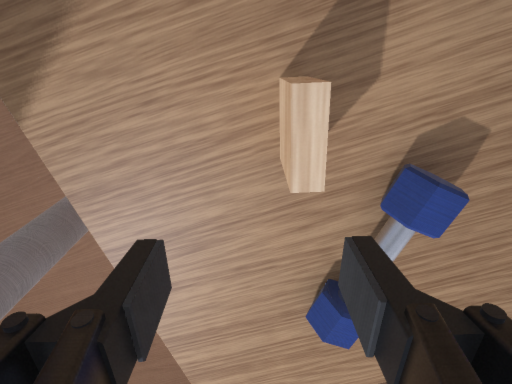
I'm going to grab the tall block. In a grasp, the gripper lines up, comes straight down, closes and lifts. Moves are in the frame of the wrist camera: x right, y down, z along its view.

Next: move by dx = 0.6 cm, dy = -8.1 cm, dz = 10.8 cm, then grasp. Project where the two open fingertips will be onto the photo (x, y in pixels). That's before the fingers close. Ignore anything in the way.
(222, 117) and (305, 116)

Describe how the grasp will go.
A finger hits the tall block on the way in.

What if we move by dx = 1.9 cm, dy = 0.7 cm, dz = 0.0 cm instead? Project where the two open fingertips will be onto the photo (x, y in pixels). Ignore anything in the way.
(221, 283) and (393, 280)

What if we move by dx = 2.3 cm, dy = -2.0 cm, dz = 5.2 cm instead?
(240, 203) and (354, 202)

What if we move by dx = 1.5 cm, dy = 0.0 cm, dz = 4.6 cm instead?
(225, 241) and (343, 239)

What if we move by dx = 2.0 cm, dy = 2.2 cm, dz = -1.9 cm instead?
(217, 356) and (430, 352)

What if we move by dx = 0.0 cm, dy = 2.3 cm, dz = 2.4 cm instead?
(185, 301) and (324, 298)

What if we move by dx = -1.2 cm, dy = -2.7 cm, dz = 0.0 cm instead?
(133, 189) and (306, 187)

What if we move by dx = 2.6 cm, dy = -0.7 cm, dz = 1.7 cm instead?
(241, 236) and (389, 234)

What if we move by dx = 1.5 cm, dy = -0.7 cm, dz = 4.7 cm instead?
(223, 228) and (341, 226)
